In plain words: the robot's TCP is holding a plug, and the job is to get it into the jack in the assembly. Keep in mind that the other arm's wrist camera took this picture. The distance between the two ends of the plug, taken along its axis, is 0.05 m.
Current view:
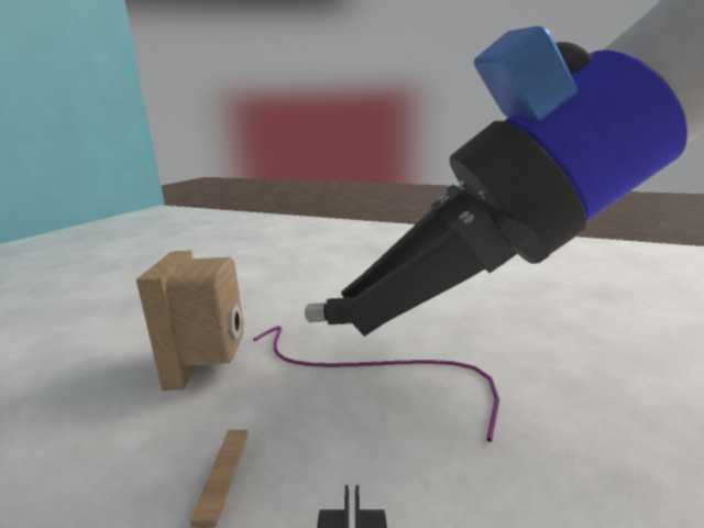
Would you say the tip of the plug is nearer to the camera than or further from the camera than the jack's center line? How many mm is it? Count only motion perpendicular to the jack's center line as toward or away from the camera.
Can't tell exactly from this view: probably between 5 mm nearer and 6 mm further. A closer look or another angle would help.
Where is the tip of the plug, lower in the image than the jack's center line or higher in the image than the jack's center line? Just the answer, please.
higher
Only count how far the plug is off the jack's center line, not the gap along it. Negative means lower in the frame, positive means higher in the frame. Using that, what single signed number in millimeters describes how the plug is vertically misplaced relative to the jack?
+3 mm
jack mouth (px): (237, 321)
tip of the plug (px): (305, 313)
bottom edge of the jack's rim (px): (237, 331)
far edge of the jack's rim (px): (239, 321)
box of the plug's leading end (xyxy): [304, 306, 307, 319]
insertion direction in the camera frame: [-1.00, 0.04, -0.02]
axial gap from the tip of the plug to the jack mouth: 43 mm
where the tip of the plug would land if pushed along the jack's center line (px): (236, 316)
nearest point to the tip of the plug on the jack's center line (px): (306, 318)
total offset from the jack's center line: 3 mm
